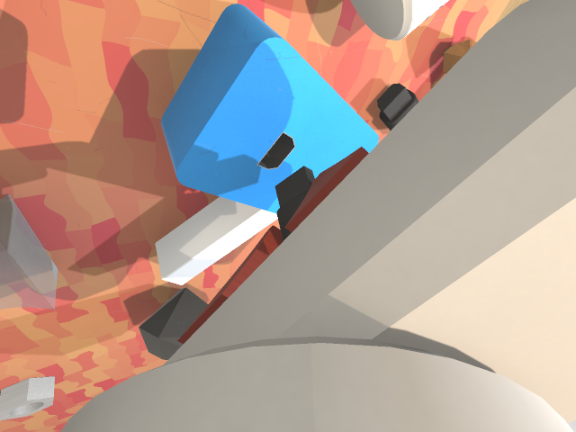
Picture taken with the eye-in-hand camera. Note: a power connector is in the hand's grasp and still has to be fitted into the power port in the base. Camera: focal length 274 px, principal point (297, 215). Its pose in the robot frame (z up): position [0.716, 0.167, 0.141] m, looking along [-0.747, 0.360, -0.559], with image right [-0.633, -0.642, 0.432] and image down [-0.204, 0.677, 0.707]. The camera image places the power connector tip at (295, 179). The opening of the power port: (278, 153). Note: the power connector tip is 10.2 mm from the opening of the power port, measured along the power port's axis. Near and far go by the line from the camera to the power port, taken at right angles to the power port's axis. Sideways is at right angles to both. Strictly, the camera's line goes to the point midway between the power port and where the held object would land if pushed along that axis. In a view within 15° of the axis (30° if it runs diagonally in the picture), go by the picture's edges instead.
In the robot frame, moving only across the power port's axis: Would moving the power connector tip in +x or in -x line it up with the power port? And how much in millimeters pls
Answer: +x, 8.1 mm

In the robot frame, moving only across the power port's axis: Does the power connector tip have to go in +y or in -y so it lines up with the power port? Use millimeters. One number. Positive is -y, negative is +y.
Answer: 3.1

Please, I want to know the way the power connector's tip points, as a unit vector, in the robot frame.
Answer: [0.01, -0.29, -0.96]

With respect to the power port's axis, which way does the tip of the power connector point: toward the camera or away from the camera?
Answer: toward

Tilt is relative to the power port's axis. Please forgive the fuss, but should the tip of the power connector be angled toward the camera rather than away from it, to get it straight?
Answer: No

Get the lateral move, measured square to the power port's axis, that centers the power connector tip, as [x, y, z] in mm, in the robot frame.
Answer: [8.1, -3.1, 0.0]

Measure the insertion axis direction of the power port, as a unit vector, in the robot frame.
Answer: [0.00, 0.00, -1.00]

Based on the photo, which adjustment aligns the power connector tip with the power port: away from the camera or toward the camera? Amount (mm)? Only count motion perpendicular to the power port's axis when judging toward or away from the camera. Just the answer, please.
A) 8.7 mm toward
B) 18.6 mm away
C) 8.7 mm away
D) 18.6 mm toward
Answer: A

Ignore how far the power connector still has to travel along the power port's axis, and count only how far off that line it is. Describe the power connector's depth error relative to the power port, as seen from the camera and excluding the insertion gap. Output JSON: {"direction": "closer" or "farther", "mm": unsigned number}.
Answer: {"direction": "farther", "mm": 8.7}

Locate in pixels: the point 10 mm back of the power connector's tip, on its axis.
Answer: (301, 198)

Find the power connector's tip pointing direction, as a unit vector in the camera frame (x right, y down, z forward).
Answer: [-0.23, -0.87, 0.43]

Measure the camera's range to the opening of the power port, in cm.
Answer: 12.1 cm

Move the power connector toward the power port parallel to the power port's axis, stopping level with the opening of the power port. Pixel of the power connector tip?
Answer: (286, 165)
